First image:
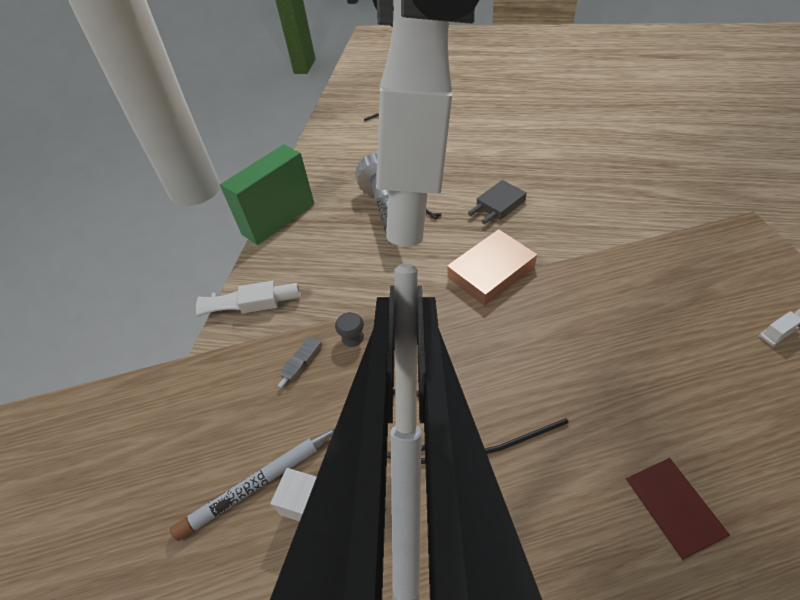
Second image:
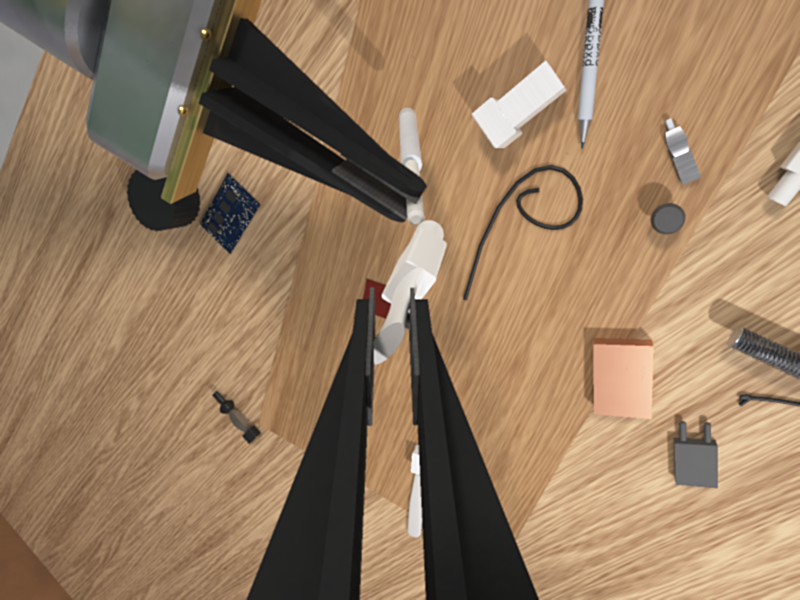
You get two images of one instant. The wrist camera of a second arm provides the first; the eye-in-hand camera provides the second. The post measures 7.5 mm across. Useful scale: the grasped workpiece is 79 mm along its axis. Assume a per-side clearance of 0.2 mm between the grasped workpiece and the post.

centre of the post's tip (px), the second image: (416, 219)
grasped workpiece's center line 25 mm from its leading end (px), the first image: (410, 162)
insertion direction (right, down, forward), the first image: [0.00, 0.93, 0.37]
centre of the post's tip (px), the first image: (406, 265)
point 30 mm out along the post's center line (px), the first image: (406, 168)
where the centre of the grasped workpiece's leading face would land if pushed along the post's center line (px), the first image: (404, 259)
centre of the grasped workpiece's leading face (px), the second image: (429, 233)

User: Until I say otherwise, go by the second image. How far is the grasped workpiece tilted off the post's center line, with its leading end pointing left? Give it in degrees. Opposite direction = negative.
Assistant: -13

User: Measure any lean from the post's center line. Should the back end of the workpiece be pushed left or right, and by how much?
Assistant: Right, 13°
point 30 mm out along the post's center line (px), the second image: (419, 255)
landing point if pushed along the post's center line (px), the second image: (428, 225)

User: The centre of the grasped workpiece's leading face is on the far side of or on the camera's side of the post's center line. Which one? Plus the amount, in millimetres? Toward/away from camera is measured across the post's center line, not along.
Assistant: 3.4 mm to the far side

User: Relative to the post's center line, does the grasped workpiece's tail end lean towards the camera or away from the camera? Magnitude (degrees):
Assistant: 5° towards

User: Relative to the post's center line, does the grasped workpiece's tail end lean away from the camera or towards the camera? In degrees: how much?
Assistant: 5° towards
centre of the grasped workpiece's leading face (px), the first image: (404, 238)

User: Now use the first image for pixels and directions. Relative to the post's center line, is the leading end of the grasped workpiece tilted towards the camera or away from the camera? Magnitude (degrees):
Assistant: 13° away

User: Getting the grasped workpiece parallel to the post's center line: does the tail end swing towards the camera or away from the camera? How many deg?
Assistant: 13° away

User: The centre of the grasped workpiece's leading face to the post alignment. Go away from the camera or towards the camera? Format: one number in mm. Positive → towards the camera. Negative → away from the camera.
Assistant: +6.3

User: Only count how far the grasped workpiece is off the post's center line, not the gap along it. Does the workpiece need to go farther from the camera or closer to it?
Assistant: Closer to the camera, by 6.3 mm.
